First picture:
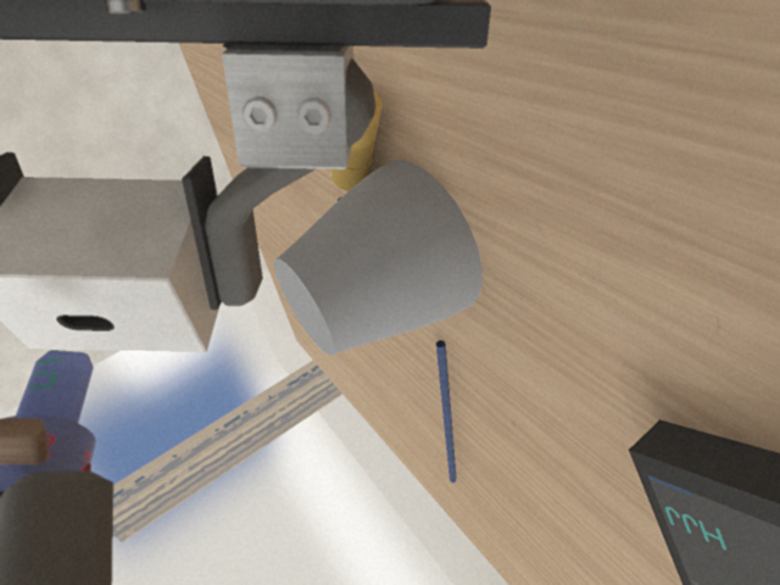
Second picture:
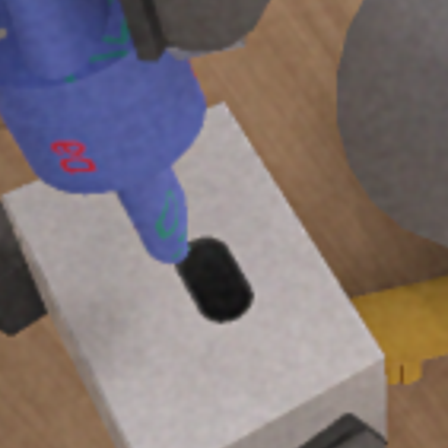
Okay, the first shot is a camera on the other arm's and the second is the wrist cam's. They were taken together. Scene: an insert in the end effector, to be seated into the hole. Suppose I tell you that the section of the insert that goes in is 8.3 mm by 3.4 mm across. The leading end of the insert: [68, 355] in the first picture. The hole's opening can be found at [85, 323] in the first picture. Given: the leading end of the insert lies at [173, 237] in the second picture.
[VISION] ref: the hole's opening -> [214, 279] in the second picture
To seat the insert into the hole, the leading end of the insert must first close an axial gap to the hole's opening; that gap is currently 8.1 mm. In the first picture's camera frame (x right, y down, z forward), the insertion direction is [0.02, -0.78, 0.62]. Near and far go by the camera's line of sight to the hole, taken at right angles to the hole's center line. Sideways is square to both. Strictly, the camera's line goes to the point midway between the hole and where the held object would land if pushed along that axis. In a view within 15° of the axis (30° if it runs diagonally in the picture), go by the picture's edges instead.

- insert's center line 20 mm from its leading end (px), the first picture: [31, 469]
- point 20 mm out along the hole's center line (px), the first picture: [34, 429]
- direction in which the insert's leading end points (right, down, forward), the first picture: [-0.17, -0.71, 0.68]
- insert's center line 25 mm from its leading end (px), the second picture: [78, 48]
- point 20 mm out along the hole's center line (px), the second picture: [190, 165]
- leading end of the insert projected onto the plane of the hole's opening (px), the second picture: [184, 279]
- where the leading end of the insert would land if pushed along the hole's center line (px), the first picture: [87, 316]
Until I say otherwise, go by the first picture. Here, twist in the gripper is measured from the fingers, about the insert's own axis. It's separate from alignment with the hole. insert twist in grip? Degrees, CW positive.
-18°
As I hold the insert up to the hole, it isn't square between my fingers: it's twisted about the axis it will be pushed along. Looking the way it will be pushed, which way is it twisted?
Counterclockwise
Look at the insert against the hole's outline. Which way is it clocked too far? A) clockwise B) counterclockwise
A
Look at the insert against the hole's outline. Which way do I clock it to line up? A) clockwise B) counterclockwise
B
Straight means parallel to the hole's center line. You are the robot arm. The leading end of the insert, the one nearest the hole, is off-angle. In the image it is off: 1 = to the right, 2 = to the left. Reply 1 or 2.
2
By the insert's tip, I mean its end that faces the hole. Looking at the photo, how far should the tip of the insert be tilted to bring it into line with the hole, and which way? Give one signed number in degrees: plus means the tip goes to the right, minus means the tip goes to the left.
6°
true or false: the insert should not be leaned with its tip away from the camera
true
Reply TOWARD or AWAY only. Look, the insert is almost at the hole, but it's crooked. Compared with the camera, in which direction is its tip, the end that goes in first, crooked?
AWAY
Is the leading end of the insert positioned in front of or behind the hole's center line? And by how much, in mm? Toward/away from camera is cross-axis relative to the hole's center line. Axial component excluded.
in front, 2.7 mm
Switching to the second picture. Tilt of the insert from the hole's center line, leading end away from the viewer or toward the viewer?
toward
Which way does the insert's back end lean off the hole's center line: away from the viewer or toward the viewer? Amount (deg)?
away, 10°
